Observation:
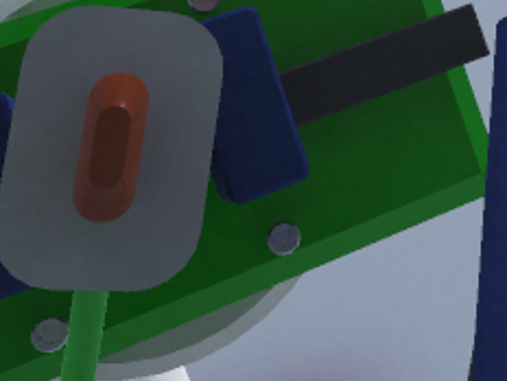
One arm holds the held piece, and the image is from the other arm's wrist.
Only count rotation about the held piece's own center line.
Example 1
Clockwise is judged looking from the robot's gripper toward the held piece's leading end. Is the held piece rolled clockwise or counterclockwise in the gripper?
Counterclockwise
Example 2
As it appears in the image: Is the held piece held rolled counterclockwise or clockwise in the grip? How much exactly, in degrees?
25 deg clockwise
